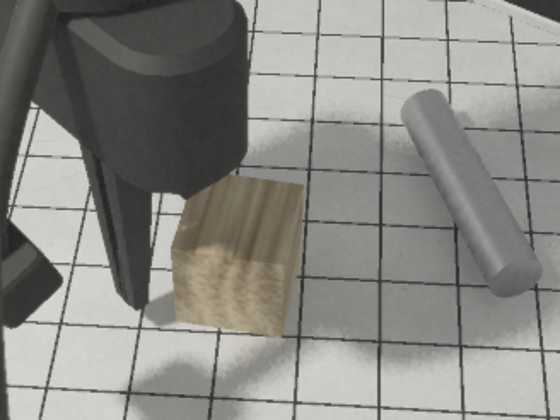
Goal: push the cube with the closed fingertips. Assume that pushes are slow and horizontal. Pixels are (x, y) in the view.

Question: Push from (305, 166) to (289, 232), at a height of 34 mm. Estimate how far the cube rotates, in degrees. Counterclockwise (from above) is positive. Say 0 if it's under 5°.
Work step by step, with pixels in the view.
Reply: In the view, it goes mostly down.
The center of mass is at (239, 253). Projected to the push's height, it's at (238, 240).
The push's line passes right of the center of mass.
Pushing down, right of the center of mass, turns it clockwise.
Answer: -27
